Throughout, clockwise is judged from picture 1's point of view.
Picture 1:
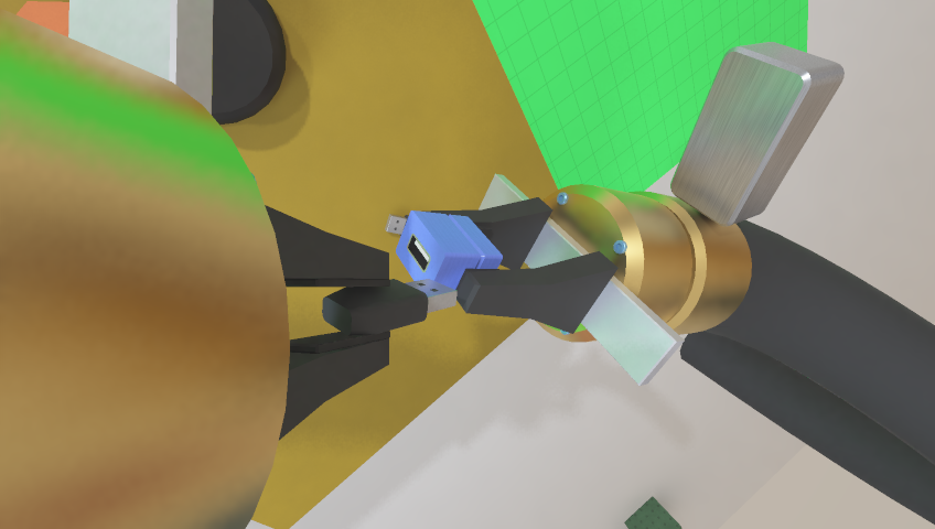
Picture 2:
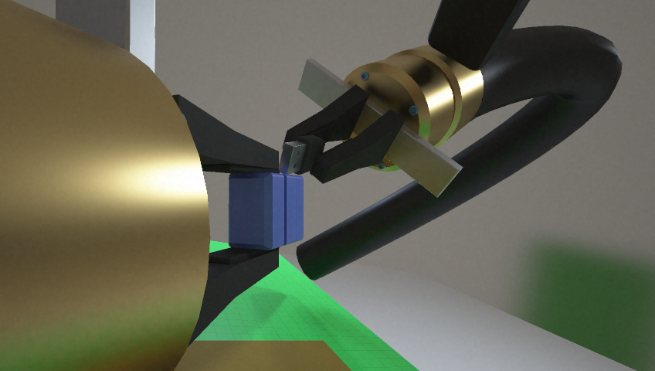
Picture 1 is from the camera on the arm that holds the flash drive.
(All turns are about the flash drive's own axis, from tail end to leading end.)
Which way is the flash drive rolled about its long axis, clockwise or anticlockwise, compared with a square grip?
clockwise
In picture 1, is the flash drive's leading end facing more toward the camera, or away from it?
away
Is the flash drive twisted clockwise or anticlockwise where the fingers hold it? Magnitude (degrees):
17.2° clockwise
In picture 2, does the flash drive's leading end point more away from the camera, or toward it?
toward
